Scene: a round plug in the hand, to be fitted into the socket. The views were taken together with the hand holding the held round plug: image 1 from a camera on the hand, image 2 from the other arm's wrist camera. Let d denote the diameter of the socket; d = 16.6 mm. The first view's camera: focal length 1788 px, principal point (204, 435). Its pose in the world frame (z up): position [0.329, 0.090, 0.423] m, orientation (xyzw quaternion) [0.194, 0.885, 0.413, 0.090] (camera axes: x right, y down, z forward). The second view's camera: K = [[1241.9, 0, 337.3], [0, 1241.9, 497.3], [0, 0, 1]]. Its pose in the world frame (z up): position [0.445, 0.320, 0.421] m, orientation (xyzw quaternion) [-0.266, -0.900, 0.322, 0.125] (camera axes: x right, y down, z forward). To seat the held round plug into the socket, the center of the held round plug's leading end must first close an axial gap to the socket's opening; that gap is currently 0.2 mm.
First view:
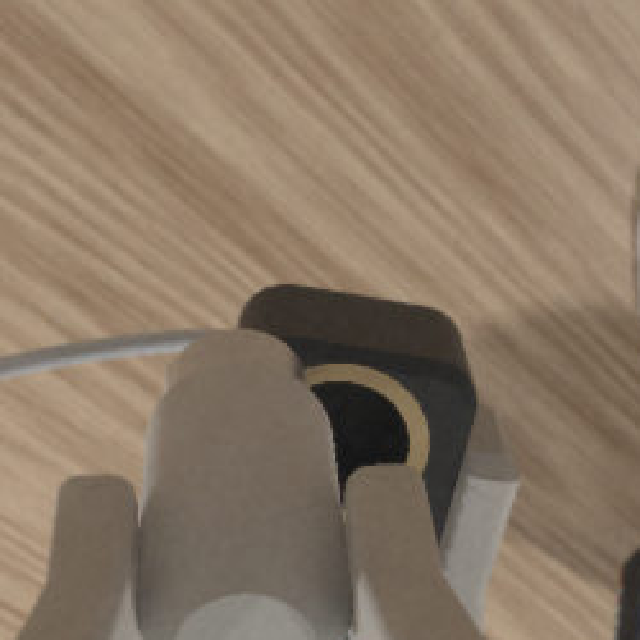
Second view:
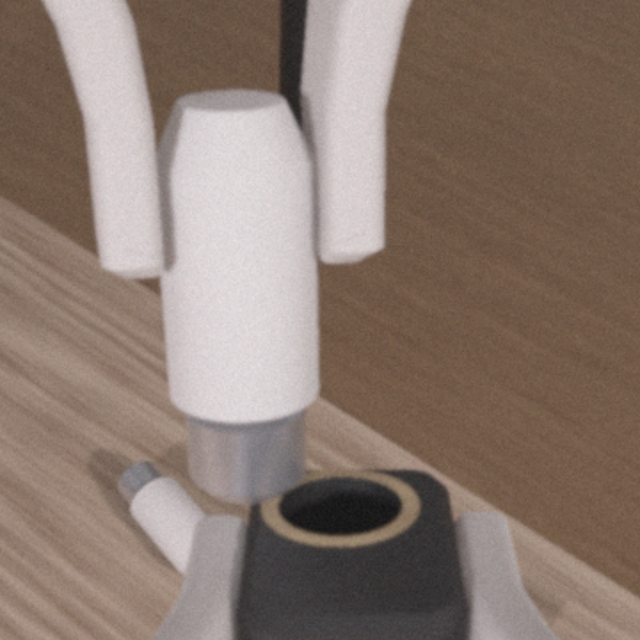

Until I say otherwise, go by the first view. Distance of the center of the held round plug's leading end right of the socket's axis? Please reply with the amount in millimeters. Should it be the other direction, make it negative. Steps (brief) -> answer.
Tip at (236, 383), socket at (335, 446)
Gap along the axis ≈ 0.2 mm
Pushed straight in, it lands at (236, 383)
Its miss has a component of 94.8 px left
Scale that way ≈ 8.98 px/mm
Offset = 94.8 / 8.98 = 10.6 mm
So: -10.6
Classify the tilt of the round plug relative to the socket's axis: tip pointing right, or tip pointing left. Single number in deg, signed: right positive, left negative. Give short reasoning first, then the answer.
Tip at (236, 383)
30 mm back along its center line: (241, 527)
If it were straight, that would be at (238, 526)
The difference has a component of 2.8 px right
At about 10.45 px/mm, that's 2.8 / 10.45 = 0.3 mm
Its back end leans asin(0.3 / 30) = 1° that way, so its tip points left
So: -1
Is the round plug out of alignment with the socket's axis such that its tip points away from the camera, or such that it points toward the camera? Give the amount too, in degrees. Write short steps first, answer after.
Tip at (236, 383)
30 mm back along its center line: (241, 527)
If it were straight, that would be at (238, 526)
The difference has a component of 1.4 px away from the camera
At about 8.93 px/mm, that's 1.4 / 8.93 = 0.2 mm
Its back end leans asin(0.2 / 30) = 0° that way
So: 0 degrees
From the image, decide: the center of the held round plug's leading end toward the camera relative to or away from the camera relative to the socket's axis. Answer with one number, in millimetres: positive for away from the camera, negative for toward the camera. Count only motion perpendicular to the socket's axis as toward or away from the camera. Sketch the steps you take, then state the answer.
The first view: tip at (236, 383), socket at (335, 446)
The second view: tip at (249, 484), socket at (340, 505)
Let g be the gap along the axis, d the offset away from the first view's camera, and s the offset to the right in the first view
s ≈ -10.6 mm
In the first view it looks -8.1 mm out along the axis: 0.49 g + 0.87 d + 0.05 s = -8.1
In the second view it looks 3.1 mm out along the axis: 0.87 g - 0.47 d + 0.12 s = 3.1
Solving: g = 0.2 mm, d = -8.8 mm
So: -8.8
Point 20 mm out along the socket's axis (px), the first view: (346, 540)
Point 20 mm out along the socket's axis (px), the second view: (337, 365)
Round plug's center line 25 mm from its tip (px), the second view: (240, 310)
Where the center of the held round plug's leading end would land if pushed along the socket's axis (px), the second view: (249, 485)
